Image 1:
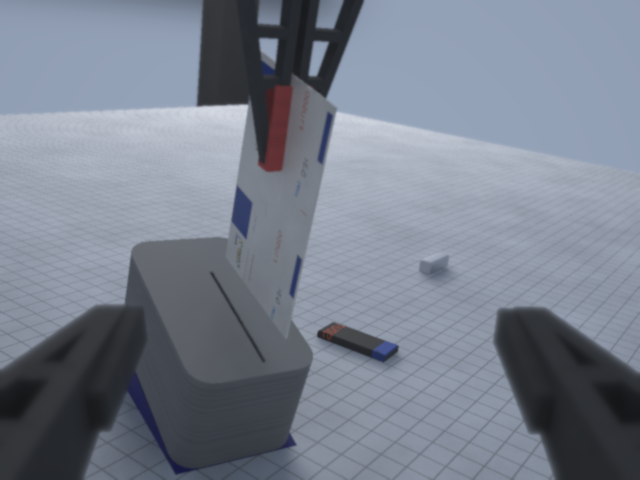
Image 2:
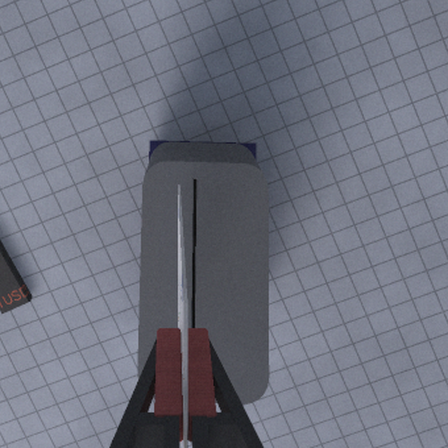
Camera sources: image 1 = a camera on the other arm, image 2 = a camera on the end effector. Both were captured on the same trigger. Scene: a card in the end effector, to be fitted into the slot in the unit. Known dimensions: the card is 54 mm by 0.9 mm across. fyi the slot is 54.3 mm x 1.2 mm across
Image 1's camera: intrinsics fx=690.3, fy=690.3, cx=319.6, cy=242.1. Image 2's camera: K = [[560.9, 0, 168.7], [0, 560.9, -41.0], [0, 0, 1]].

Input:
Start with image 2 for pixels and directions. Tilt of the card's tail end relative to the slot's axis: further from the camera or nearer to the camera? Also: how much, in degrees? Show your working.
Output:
If it were straight, the card would be seen about 20° from end-on
It's seen about 23° from end-on
Its tail end leans 23 - 20 = 3° further from the camera, so its tip points nearer to the camera
Final answer: 3° further
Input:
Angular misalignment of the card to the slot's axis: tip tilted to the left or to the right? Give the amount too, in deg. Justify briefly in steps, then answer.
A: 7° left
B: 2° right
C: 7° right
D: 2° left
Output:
Tip at (179, 260)
50 mm back along its center line: (182, 337)
If it were straight, that would be at (176, 329)
The difference has a component of 6.0 px to the right
At about 3.57 px/mm, that's 6.0 / 3.57 = 1.7 mm
Its tail end leans asin(1.7 / 50) = 2° that way, so its tip points to the left
Final answer: D
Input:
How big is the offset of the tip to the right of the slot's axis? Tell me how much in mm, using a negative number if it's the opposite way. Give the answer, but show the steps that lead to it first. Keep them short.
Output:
Tip at (179, 260), slot at (194, 252)
Gap along the axis ≈ 8.4 mm
Pushed straight in, it lands at (179, 251)
Its miss has a component of 15.0 px to the left
Scale that way ≈ 2.61 px/mm
Offset = 15.0 / 2.61 = 5.7 mm
Final answer: -5.7
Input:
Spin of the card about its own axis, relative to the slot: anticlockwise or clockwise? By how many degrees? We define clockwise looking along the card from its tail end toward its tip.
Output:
1° anticlockwise
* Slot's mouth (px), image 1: (235, 313)
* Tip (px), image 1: (254, 295)
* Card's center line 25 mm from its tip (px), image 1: (264, 238)
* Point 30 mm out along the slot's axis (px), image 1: (251, 248)
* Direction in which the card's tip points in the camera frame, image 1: [-0.19, 0.85, 0.49]
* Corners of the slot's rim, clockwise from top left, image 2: (193, 181), (196, 181), (194, 326), (191, 326)
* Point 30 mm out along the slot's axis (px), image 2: (195, 287)
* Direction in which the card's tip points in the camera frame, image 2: [0.00, 0.10, 1.00]
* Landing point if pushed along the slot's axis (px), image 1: (249, 312)
